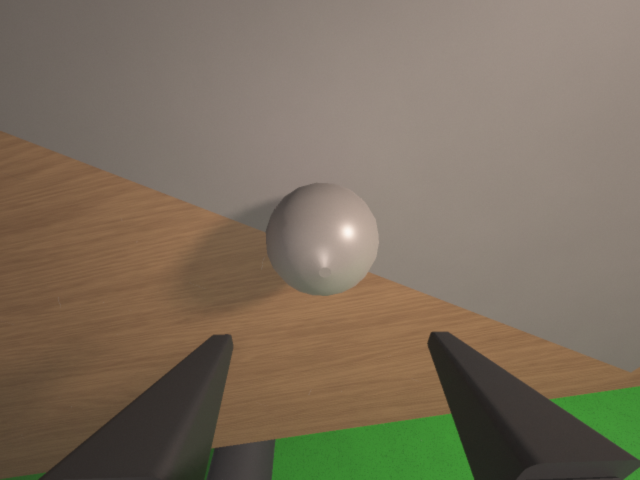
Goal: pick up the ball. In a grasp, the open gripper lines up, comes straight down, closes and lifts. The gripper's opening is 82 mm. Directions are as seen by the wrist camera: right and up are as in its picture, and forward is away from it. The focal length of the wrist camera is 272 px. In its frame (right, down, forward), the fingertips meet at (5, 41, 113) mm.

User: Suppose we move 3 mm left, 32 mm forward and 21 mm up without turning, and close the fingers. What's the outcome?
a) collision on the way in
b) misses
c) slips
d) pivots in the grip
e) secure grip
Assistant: c

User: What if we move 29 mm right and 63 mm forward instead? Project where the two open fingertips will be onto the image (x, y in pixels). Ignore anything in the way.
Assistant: (308, 304) and (434, 303)

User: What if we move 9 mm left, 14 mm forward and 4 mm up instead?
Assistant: (223, 320) and (398, 318)

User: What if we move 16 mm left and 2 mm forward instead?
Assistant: (195, 338) and (388, 335)

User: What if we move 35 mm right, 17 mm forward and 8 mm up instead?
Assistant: (317, 310) and (486, 308)

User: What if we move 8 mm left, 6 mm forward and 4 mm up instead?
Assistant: (217, 325) and (404, 323)

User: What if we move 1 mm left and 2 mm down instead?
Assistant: (229, 344) and (425, 341)

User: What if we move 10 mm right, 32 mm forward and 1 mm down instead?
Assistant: (272, 320) and (424, 318)

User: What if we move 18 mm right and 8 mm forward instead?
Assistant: (279, 333) and (461, 331)
